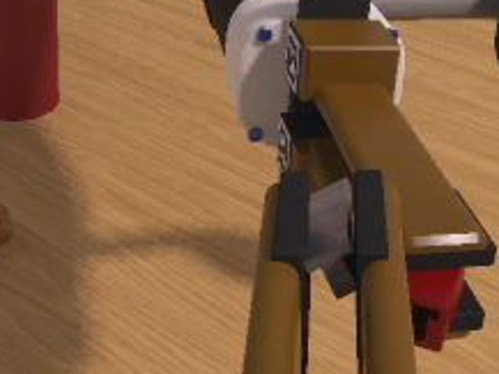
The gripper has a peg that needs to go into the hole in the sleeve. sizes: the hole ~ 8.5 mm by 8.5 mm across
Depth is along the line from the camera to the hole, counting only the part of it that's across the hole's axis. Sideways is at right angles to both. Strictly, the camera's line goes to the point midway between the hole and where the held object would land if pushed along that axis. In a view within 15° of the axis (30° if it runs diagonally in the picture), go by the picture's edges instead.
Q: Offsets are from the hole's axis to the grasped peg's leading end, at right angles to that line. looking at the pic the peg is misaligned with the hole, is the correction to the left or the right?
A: to the right
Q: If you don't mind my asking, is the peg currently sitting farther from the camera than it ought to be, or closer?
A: closer
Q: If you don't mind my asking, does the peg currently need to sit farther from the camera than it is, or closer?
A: farther
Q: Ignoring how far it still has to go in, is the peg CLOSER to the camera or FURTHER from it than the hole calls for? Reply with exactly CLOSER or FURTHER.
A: CLOSER
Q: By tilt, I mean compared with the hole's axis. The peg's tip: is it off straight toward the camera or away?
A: Away, by 19°.
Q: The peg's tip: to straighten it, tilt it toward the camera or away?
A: Toward, by 19°.
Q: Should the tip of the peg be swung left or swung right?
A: It should be swung right.
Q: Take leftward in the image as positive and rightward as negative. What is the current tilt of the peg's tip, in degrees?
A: 11°
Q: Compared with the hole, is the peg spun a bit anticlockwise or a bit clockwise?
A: anticlockwise
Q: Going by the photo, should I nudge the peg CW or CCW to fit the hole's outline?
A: Nudge it 35° CW.
